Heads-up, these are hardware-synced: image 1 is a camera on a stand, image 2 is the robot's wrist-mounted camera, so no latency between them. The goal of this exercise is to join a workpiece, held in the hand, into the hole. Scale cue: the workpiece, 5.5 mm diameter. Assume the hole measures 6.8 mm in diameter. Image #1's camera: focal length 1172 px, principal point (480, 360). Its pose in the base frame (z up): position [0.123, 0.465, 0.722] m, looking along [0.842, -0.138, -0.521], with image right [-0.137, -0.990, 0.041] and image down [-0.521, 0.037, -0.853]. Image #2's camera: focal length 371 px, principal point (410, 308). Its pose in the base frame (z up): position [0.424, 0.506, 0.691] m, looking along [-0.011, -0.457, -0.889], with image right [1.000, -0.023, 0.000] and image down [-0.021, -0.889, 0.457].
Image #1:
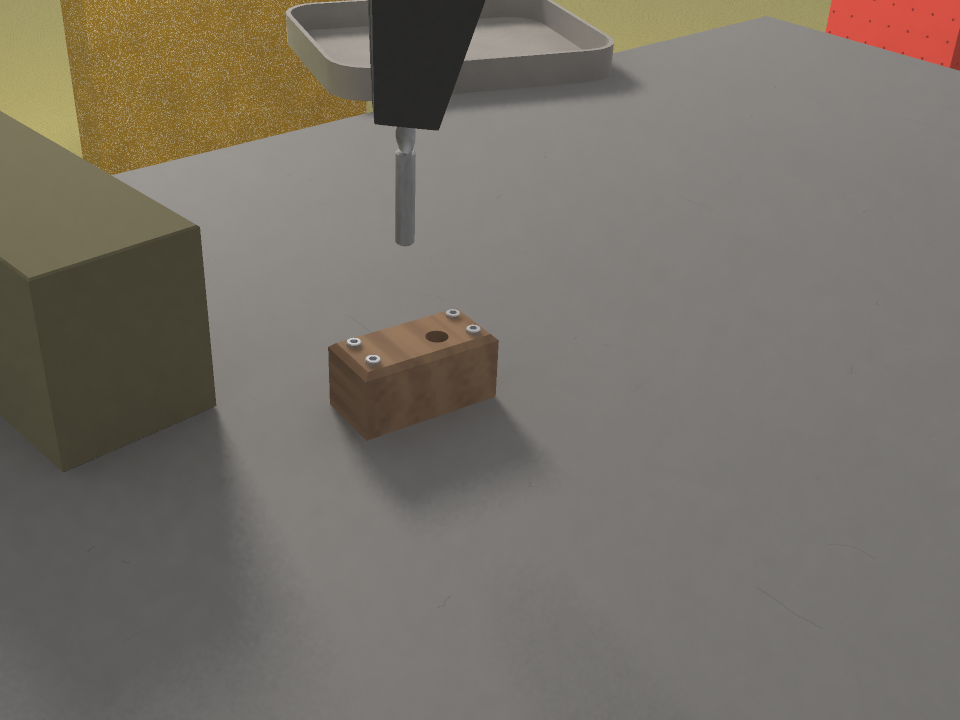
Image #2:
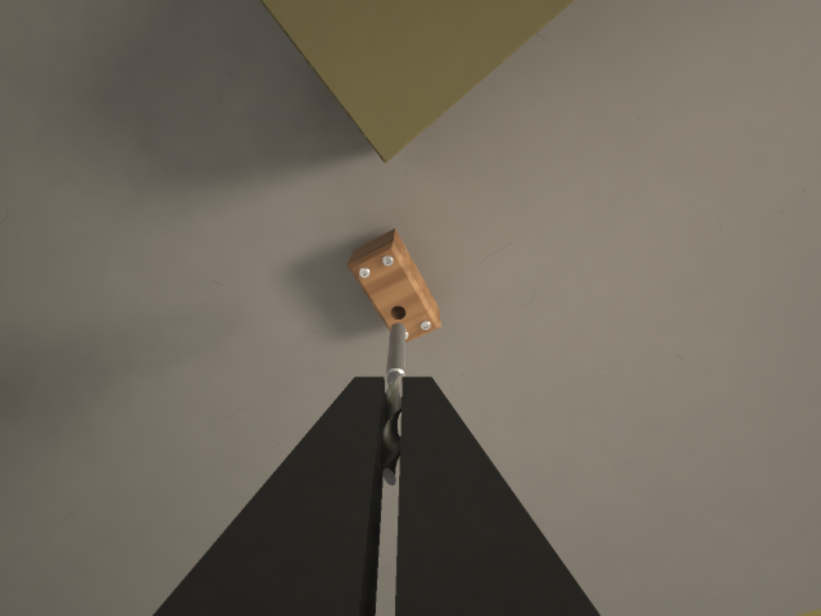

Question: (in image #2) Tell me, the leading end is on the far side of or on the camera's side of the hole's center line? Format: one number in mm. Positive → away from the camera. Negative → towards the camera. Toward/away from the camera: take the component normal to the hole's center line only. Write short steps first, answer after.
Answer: Image #2: leading end at (398, 328), hole at (398, 312)
Image #1: leading end at (404, 242), hole at (436, 336)
Let g be the gap along the axis, d the offset away from image #2's camera, and s the offset to the right in image #2
s ≈ 0.4 mm
In image #2 it looks 5.6 mm out along the axis: 0.47 g + 0.88 d = 5.6
In image #1 it looks 25.9 mm out along the axis: 0.86 g + 0.01 d + 0.5 s = 25.9
Solving: g = 30.0 mm, d = -9.7 mm
Final answer: -9.7
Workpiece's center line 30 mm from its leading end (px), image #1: (405, 140)
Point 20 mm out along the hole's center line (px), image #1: (438, 275)
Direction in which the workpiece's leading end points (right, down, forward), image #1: [-0.04, 0.85, 0.52]
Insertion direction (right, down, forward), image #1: [-0.04, 0.85, 0.52]
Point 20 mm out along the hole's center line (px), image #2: (396, 337)
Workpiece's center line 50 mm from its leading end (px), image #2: (391, 438)
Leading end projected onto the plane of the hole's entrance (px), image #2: (400, 293)
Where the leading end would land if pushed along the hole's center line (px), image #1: (404, 335)
